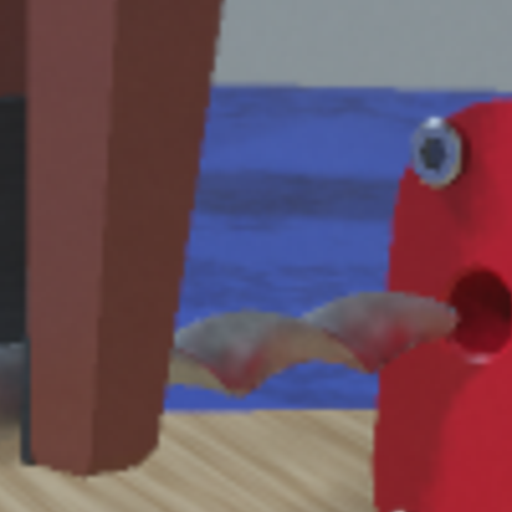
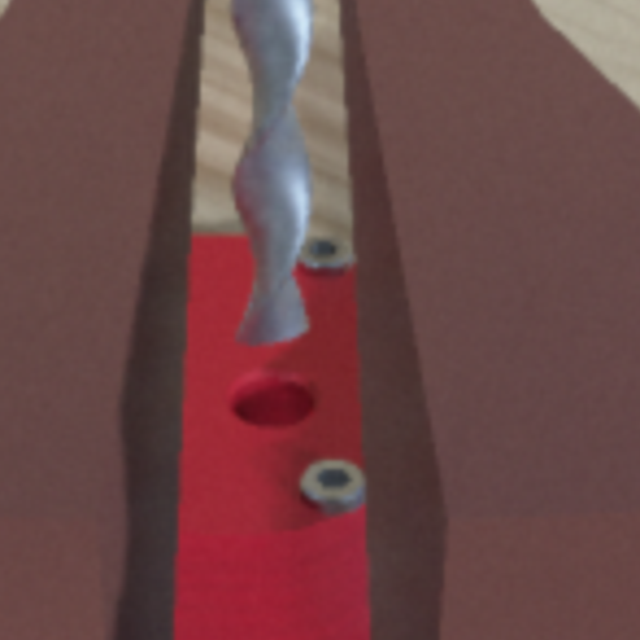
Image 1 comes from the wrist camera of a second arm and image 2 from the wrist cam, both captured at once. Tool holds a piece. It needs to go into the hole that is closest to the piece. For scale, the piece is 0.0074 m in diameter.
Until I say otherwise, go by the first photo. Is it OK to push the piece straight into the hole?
Yes. It's lined up and straight, so push it straight in.
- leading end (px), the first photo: (426, 324)
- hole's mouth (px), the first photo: (477, 314)
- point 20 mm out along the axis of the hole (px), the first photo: (344, 336)
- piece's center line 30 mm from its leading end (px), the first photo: (213, 358)
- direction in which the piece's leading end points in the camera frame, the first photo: [0.67, -0.26, 0.70]
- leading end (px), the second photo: (271, 332)
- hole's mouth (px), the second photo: (272, 397)
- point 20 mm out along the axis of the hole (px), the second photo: (272, 228)
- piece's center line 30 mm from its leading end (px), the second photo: (271, 56)
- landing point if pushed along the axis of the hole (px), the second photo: (271, 397)
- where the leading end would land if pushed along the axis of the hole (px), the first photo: (477, 315)
